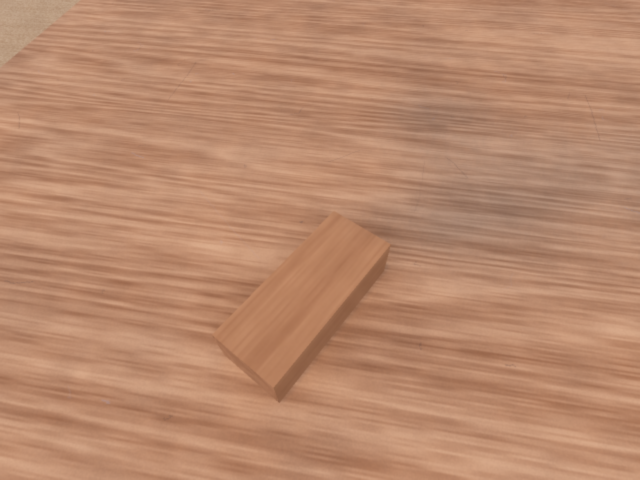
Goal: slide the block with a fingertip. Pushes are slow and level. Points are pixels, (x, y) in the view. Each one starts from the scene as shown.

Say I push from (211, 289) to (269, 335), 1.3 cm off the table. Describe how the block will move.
It slides, and turns counterclockwise by about 25° (seen from above).

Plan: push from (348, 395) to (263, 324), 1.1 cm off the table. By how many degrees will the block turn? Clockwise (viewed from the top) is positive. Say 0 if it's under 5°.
38

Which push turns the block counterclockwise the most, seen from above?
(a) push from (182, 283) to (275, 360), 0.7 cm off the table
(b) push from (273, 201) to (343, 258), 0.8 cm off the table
(a)

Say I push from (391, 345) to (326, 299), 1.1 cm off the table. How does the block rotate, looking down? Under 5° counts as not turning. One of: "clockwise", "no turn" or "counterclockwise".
counterclockwise

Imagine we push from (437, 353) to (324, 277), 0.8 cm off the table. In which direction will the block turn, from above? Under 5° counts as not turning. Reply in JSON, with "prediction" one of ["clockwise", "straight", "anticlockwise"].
{"prediction": "anticlockwise"}

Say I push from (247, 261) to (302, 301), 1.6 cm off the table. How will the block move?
It slides, and turns counterclockwise by about 25° (seen from above).
